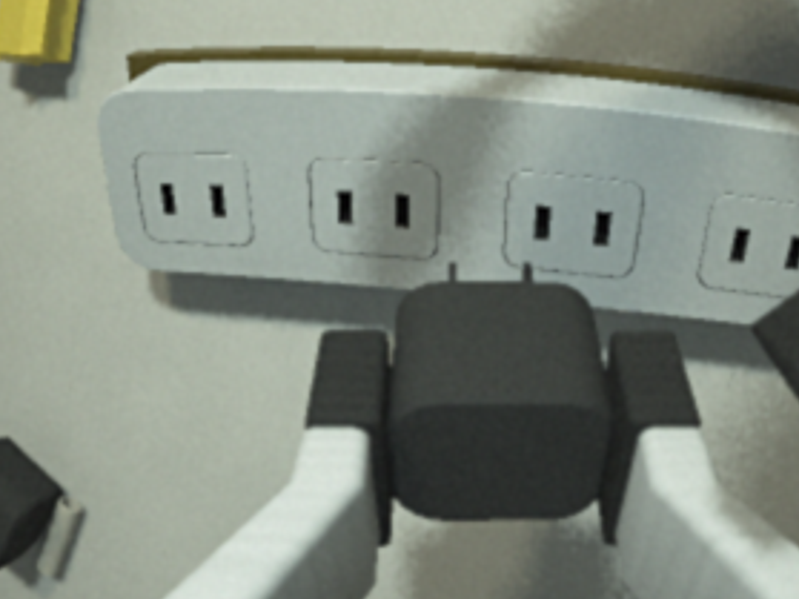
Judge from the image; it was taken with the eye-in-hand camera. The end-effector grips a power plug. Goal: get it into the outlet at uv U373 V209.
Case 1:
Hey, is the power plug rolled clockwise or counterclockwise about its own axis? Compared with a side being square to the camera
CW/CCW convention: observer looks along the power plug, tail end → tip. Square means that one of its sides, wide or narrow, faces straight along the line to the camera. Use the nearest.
Clockwise

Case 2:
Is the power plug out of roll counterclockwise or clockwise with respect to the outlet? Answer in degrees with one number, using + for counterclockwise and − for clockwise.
1

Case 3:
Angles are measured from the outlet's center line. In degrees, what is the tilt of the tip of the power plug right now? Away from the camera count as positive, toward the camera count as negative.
-4°

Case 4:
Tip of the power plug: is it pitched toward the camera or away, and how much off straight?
Toward, 4°

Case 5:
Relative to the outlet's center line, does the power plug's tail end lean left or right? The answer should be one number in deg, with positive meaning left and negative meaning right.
-10

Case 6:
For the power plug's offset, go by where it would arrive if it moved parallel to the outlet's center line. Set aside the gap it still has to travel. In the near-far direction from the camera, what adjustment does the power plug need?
Move it farther from the camera.

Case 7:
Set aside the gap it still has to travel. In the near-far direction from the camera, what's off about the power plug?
It's too near the camera.

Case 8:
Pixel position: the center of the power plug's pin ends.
[489, 275]

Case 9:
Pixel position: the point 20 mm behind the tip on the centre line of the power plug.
[493, 349]

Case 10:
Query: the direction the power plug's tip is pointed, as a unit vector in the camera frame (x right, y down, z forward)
[0.00, -0.68, 0.73]

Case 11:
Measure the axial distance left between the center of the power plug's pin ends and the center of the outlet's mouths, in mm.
32.7

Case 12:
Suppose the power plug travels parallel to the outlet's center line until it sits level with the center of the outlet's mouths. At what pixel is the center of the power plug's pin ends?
[504, 201]

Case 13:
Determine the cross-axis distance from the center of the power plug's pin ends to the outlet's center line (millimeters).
28.4
